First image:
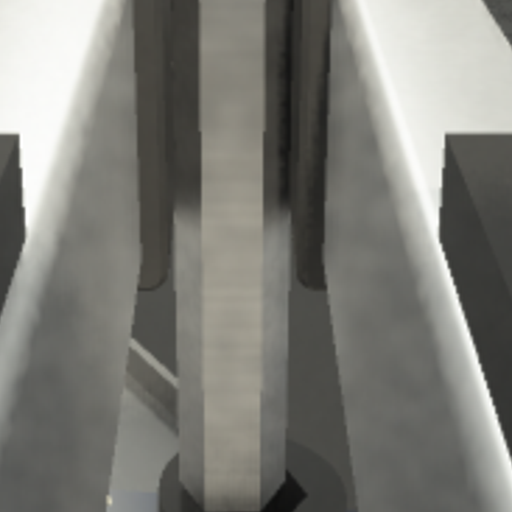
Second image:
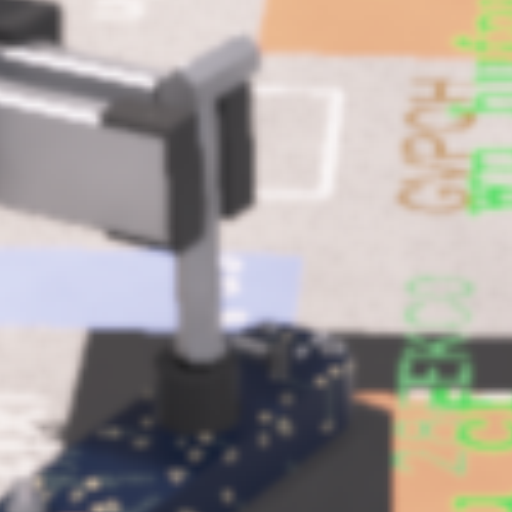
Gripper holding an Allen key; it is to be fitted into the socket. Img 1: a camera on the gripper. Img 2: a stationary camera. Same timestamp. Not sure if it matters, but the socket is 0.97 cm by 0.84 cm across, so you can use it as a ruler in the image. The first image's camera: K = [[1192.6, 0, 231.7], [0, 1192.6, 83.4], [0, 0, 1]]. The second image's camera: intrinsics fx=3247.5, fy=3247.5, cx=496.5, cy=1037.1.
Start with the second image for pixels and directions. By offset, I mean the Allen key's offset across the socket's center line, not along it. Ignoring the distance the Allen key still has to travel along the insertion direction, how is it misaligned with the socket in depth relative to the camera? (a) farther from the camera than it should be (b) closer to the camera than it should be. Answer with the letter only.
a

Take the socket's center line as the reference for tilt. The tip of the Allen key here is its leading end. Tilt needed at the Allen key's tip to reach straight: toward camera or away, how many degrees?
Away, 4°

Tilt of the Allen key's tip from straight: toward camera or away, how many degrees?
Toward, 4°

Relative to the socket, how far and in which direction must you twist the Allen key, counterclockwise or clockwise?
Twist it 4° clockwise.

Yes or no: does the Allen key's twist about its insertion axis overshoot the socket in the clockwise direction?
No

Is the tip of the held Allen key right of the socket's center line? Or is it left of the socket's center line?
Right

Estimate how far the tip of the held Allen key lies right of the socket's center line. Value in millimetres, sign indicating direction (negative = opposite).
1.0
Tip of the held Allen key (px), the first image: [232, 485]
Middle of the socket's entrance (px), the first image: [252, 490]
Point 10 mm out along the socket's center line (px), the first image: [260, 392]
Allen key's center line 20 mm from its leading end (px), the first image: [232, 287]
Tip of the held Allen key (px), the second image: [201, 355]
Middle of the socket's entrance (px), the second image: [196, 361]
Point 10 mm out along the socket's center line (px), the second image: [194, 315]
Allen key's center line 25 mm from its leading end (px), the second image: [196, 234]
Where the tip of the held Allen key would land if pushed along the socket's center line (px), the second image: [201, 357]
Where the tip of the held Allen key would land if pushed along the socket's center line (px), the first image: [231, 489]

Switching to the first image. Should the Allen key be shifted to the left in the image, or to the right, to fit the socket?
It should be shifted to the right.
